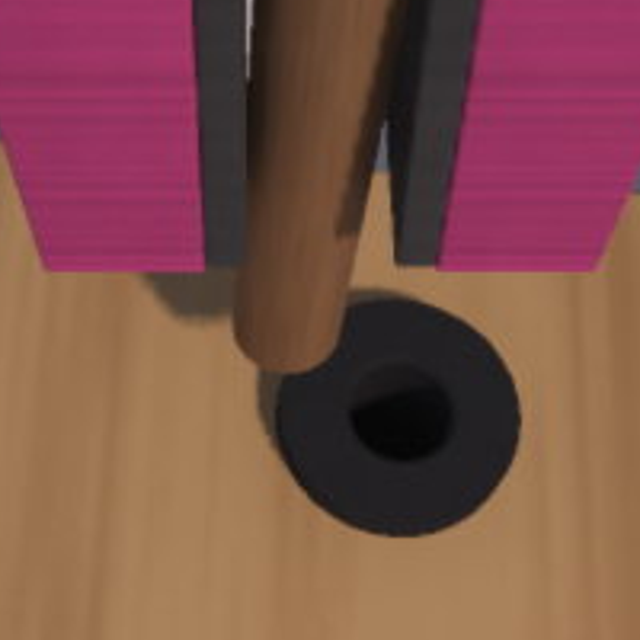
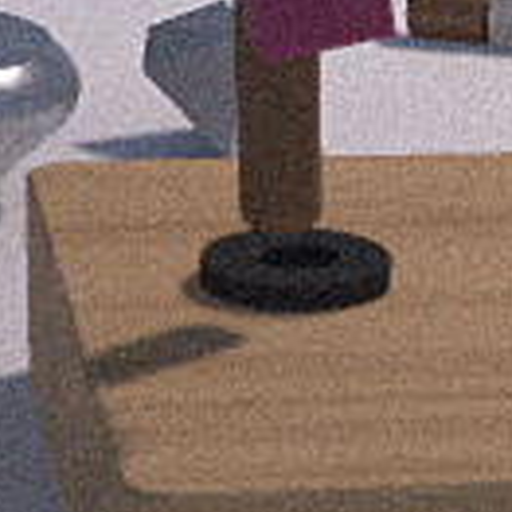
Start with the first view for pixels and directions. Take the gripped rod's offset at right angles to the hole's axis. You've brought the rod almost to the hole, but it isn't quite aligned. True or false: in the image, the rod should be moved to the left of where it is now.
False
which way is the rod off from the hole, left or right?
left
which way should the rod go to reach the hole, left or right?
right
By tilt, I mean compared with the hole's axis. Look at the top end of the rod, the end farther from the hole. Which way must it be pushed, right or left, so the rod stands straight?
Right
